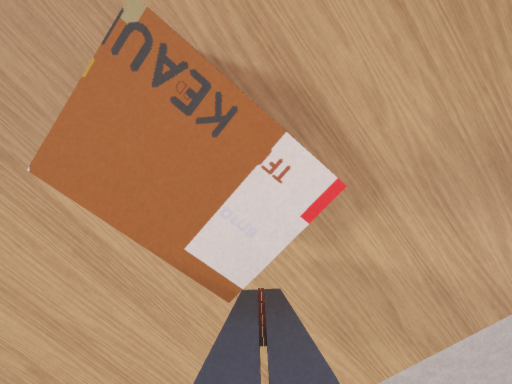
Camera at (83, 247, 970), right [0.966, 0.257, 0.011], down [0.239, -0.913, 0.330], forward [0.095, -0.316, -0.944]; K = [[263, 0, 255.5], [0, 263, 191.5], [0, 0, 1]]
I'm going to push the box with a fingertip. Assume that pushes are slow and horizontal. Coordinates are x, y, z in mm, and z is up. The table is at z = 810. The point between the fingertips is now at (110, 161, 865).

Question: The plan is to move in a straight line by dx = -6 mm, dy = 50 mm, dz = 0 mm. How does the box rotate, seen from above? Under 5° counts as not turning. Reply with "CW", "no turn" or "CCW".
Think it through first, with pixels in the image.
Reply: The push goes from (261, 295) to (278, 199).
In the image, it goes mostly up.
The center of mass is at (209, 153). Projected to the push's height, it's at (203, 161).
The push's line passes right of the center of mass.
Pushing up, right of the center of mass, turns it counterclockwise.
Answer: CCW
